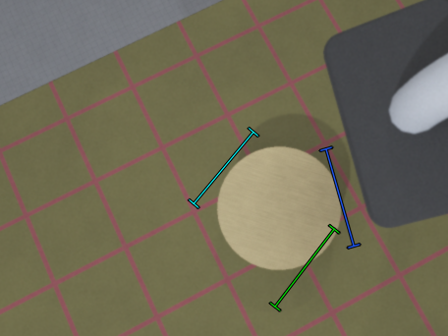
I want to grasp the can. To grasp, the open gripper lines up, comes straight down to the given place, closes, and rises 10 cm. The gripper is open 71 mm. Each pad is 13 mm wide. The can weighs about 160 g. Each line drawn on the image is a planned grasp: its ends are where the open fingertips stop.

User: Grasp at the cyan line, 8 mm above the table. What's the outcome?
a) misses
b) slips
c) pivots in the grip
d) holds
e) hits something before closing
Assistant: a
